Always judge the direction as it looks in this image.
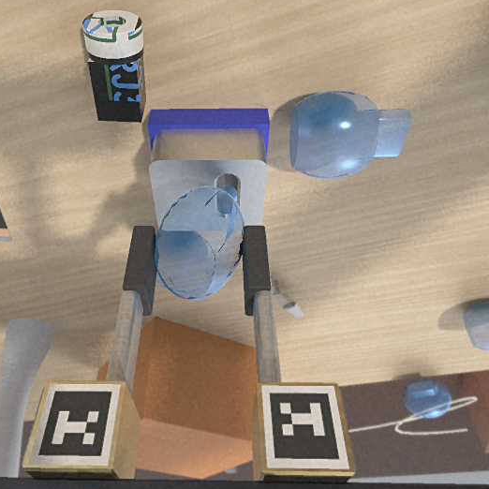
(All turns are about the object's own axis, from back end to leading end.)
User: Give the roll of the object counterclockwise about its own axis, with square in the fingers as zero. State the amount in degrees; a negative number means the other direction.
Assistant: -4
